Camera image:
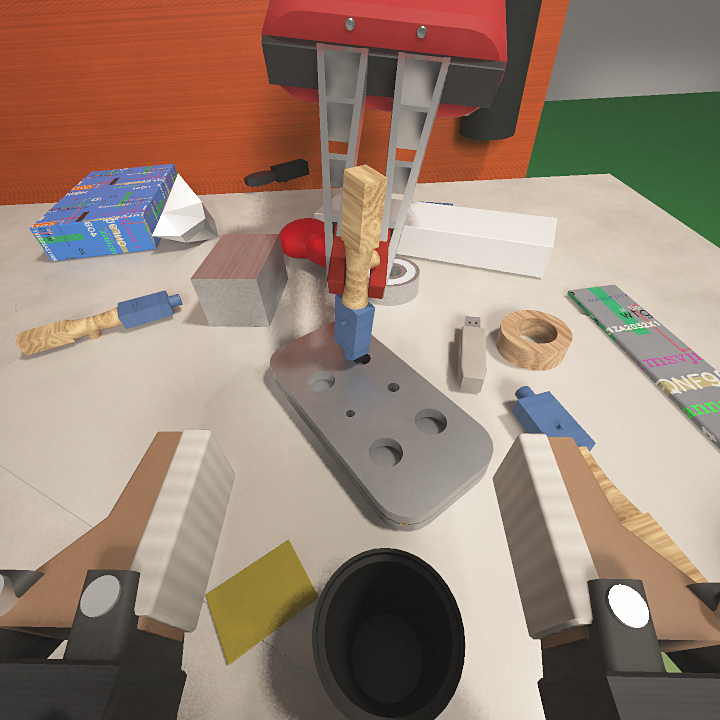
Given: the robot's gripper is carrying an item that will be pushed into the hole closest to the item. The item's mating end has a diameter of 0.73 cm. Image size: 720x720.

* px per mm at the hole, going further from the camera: 1.4
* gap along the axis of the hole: 1.7 mm
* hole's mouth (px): (362, 358)

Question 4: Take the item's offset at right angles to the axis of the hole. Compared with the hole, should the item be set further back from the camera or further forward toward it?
Further forward
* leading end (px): (350, 355)
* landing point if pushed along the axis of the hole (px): (350, 357)

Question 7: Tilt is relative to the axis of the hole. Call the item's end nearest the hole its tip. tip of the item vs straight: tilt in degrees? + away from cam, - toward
+5°

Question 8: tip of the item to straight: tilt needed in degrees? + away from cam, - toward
-5°

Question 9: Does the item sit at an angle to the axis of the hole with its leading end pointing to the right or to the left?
left

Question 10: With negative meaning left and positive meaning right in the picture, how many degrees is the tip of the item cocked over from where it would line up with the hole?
-7°
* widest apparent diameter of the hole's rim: 16 px
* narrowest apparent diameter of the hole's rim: 11 px
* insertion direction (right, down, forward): [0.05, 0.72, 0.70]
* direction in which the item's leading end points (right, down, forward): [-0.07, 0.66, 0.75]
